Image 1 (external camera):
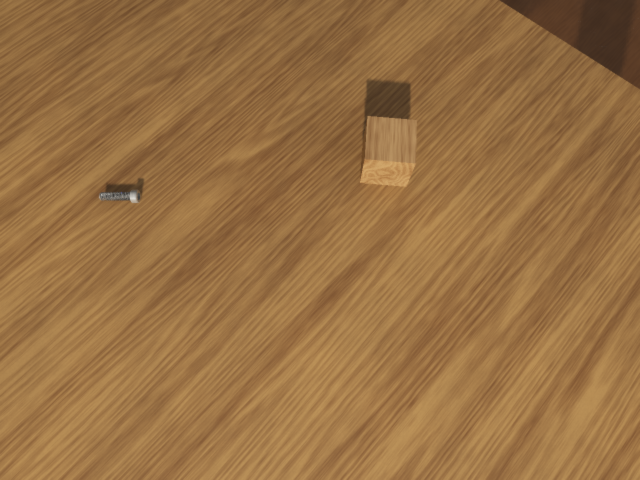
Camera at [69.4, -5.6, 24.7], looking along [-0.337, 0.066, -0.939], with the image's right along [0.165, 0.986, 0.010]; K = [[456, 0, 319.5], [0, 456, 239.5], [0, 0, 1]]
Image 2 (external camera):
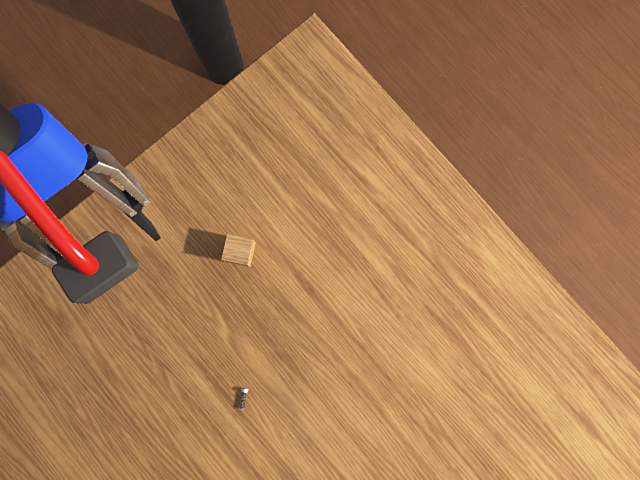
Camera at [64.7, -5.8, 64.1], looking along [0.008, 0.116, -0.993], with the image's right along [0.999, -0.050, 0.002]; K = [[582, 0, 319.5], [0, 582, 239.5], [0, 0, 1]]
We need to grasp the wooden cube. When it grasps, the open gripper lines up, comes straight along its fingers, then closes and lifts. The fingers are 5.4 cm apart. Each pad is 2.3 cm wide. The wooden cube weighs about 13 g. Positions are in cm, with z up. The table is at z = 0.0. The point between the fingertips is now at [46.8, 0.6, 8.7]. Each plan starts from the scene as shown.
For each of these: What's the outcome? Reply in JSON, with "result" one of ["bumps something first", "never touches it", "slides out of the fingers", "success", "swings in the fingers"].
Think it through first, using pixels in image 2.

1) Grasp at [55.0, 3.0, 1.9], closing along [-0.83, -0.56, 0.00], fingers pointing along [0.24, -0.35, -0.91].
Open fingertips: [204, 246] and [244, 216]
Their height above the table: 1.9 cm
Way in: clear.
The fingers overlap it by 0.6 cm from their tips.
They meet a corner or a slope.
That's too steep for friction to hold.
Answer: {"result": "slides out of the fingers"}

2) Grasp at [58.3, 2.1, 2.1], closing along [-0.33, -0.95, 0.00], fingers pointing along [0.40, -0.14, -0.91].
Open fingertips: [248, 261] and [263, 213]
Their height above the table: 2.1 cm
Way in: a finger hits the wooden cube at [232, 261].
Answer: {"result": "bumps something first"}

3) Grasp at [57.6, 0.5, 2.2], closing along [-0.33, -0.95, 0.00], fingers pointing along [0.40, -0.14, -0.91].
Open fingertips: [241, 277] and [256, 228]
Their height above the table: 2.2 cm
Way in: clear.
The fingers overlap it by 1.1 cm from their tips.
Width at the pads: 2.8 cm
Once gripped, the pads press on it head-on.
Weight: about 13 g
Center of mass: [238, 250]
The pads can hold that.
Answer: {"result": "success"}

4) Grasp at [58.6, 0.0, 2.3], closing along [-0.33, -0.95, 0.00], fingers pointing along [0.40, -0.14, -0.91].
Open fingertips: [251, 281] and [266, 233]
Their height above the table: 2.3 cm
Way in: clear.
The fingers overlap it by 1.1 cm from their tips.
Width at the pads: 2.7 cm
Once gripped, the pads press on it head-on.
Weight: about 13 g
Center of mass: [238, 250]
The pads can hold that.
Answer: {"result": "success"}

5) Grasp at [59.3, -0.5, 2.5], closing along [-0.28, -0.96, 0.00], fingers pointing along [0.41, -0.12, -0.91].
Open fingertips: [259, 285] and [271, 236]
Their height above the table: 2.5 cm
Way in: clear.
Between the pads: nothing. They close 0.3 cm to the side of it.
Answer: {"result": "never touches it"}

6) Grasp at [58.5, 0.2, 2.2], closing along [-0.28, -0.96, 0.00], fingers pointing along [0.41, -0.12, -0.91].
Open fingertips: [252, 279] and [264, 230]
Their height above the table: 2.2 cm
Way in: clear.
The fingers overlap it by 1.1 cm from their tips.
Width at the pads: 2.7 cm
Once gripped, the pads press on it head-on.
Weight: about 13 g
Center of mass: [238, 250]
The pads can hold that.
Answer: {"result": "success"}

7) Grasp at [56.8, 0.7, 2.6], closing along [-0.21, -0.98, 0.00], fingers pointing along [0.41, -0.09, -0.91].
Open fingertips: [236, 276] and [245, 226]
Their height above the table: 2.6 cm
Way in: clear.
The fingers overlap it by 0.7 cm from their tips.
Width at the pads: 2.8 cm
Once gripped, the pads press on it head-on.
Weight: about 13 g
Center of mass: [238, 250]
The pads can hold that.
Answer: {"result": "success"}

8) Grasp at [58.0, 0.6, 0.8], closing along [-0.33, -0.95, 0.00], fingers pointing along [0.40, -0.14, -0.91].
Open fingertips: [247, 276] and [261, 229]
Their height above the table: 0.8 cm
Way in: clear.
The fingers overlap it by 2.7 cm from their tips.
Width at the pads: 2.8 cm
Once gripped, the pads press on it head-on.
Weight: about 13 g
Center of mass: [238, 250]
The pads can hold that.
Answer: {"result": "success"}
